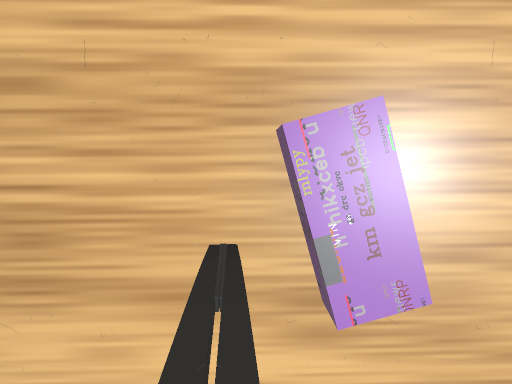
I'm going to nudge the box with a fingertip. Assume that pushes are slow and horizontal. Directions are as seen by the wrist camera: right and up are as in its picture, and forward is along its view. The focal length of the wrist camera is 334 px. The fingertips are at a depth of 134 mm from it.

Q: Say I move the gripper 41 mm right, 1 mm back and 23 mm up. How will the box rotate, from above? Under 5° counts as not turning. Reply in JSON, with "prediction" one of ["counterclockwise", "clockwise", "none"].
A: {"prediction": "clockwise"}
